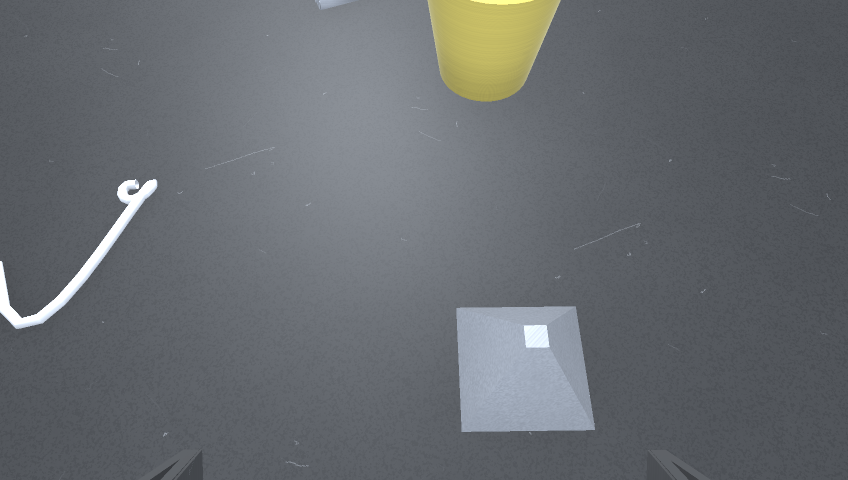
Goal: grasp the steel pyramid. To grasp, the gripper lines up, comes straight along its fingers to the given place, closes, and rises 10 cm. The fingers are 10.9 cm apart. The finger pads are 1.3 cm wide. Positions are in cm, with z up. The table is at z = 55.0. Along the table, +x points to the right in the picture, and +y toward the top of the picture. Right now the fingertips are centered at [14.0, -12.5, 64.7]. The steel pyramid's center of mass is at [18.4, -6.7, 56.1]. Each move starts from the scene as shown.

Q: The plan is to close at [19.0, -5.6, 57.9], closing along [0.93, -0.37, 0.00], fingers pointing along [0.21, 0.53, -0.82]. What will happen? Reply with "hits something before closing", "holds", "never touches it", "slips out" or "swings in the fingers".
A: slips out

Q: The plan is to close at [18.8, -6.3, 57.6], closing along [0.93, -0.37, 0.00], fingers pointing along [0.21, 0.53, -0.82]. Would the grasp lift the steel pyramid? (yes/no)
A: no
